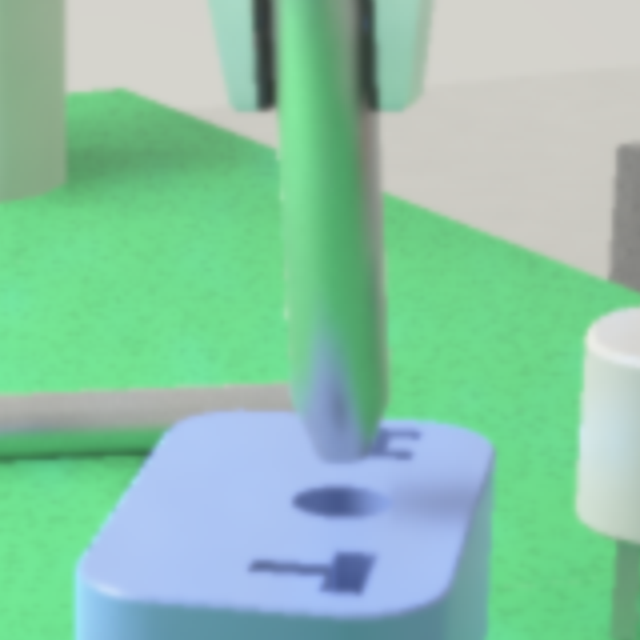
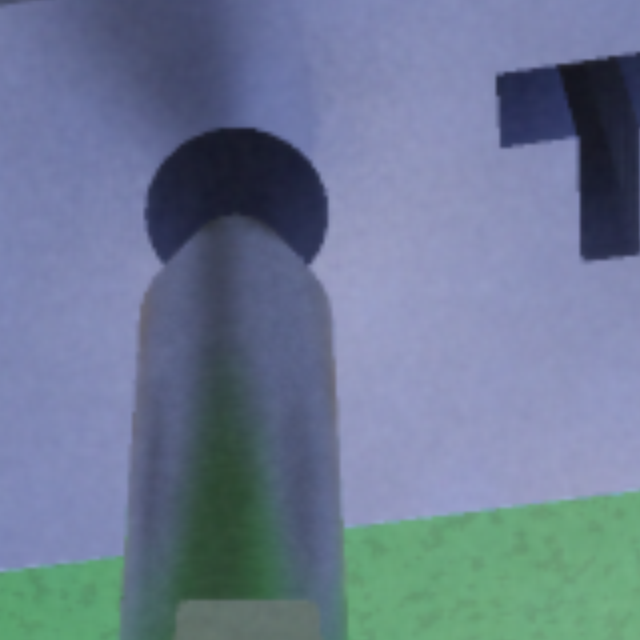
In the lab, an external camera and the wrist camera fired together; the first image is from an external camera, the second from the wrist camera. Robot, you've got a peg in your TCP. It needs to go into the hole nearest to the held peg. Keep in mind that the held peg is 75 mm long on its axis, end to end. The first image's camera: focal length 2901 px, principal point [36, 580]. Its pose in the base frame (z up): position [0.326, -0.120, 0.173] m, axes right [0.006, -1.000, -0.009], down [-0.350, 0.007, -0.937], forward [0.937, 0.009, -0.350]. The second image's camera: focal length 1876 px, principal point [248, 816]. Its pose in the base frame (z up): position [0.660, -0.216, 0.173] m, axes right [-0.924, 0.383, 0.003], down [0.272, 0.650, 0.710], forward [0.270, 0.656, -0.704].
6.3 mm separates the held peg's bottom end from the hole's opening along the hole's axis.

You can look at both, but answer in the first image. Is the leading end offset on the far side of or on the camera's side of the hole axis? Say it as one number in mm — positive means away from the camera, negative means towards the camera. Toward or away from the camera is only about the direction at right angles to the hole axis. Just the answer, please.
0.0
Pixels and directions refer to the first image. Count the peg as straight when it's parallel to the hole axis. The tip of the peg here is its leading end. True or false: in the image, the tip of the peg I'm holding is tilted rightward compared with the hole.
True
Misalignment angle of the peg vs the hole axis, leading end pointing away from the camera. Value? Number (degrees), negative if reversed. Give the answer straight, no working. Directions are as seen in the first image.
-1
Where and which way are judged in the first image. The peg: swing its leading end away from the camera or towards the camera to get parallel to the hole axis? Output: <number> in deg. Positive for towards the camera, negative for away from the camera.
-1
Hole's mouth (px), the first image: [341, 502]
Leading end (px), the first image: [343, 456]
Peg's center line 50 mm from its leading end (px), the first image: [326, 71]
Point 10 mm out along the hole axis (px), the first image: [343, 428]
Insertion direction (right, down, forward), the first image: [0.01, 0.94, 0.35]
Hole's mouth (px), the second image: [236, 216]
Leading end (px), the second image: [236, 259]
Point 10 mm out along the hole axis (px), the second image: [236, 288]
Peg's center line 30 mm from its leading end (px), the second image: [234, 551]
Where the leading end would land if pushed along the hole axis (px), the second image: [236, 214]
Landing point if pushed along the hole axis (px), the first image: [342, 502]
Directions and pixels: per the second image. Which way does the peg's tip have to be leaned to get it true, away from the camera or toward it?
Away
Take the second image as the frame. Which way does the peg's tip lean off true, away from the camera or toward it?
Toward
